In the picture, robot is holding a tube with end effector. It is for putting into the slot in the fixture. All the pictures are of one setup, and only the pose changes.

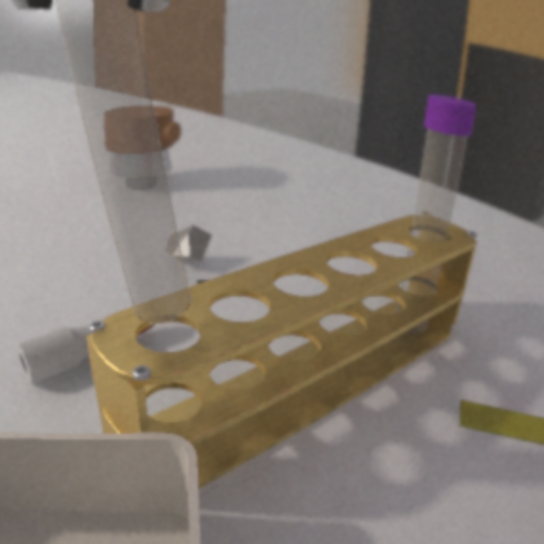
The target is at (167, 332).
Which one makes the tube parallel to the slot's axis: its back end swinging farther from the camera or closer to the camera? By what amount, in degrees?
farther, 6°
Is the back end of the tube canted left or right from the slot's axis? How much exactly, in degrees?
left, 9°
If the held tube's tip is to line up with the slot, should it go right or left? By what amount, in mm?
right, 1.0 mm
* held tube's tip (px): (163, 306)
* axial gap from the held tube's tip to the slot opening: 9.5 mm

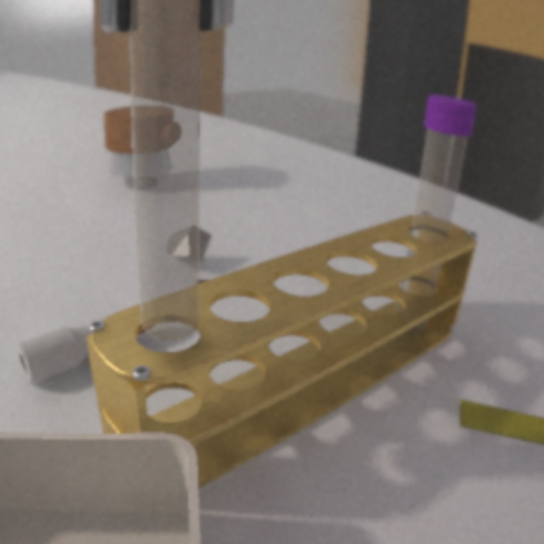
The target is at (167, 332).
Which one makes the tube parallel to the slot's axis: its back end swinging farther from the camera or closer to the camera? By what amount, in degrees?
closer, 1°
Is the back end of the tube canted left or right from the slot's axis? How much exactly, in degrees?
0°
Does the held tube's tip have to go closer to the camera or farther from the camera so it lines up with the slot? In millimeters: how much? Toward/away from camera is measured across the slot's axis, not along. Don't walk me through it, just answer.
closer, 0.7 mm
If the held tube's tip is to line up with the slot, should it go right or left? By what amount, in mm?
left, 1.0 mm
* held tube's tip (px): (170, 326)
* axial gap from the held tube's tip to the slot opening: 1.9 mm

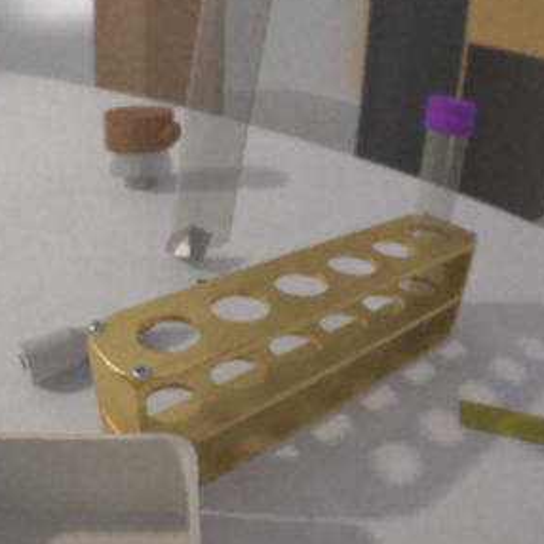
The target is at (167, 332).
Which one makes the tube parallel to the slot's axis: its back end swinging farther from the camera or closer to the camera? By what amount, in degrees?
closer, 1°
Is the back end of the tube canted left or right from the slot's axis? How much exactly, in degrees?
right, 8°
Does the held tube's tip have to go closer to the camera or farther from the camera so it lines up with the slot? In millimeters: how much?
closer, 8.0 mm
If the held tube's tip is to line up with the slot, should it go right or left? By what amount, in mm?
left, 10.3 mm
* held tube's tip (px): (199, 237)
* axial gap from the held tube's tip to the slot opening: 28.2 mm

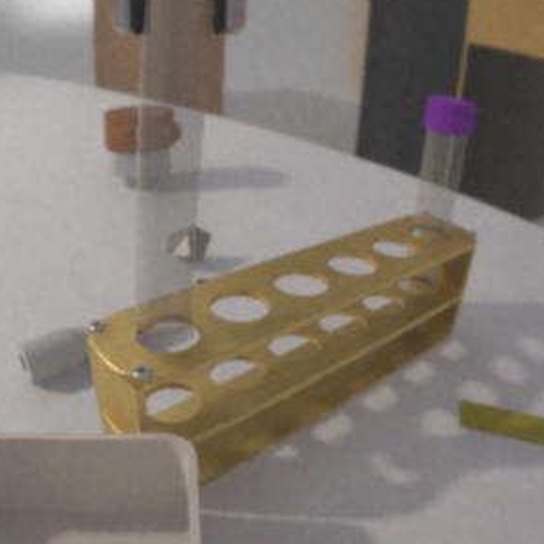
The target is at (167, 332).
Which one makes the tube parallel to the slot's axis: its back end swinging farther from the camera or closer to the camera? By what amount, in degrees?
closer, 3°
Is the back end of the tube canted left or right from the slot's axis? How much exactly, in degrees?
right, 4°
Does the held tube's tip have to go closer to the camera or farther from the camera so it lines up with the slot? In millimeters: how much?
closer, 4.1 mm
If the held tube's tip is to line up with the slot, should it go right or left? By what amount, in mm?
right, 1.2 mm
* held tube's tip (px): (163, 322)
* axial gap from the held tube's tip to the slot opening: 1.1 mm

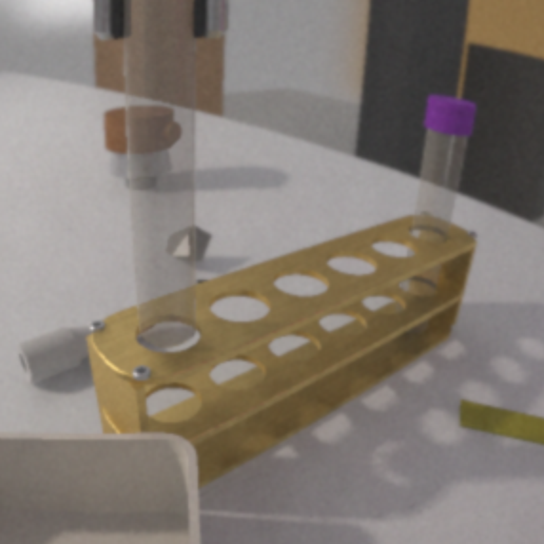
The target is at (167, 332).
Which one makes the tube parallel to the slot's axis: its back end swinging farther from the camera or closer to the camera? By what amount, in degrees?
0°
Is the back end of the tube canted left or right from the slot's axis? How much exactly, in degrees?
0°
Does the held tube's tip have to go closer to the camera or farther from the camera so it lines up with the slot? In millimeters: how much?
0.0 mm
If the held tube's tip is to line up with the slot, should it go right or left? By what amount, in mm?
0.0 mm
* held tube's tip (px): (167, 332)
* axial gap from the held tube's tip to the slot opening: 0.1 mm

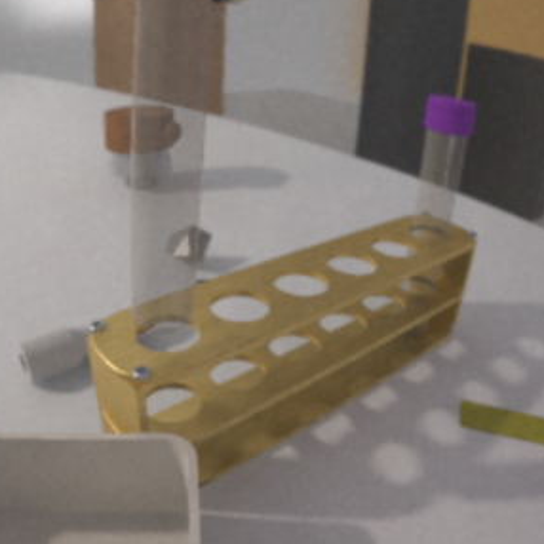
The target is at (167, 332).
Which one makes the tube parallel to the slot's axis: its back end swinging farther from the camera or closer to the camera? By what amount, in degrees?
farther, 1°
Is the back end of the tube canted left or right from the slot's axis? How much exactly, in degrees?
right, 3°
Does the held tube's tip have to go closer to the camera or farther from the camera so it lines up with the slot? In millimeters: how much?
farther, 8.9 mm
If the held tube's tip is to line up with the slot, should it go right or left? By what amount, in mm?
right, 1.1 mm
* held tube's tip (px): (163, 317)
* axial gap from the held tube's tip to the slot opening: 11.3 mm
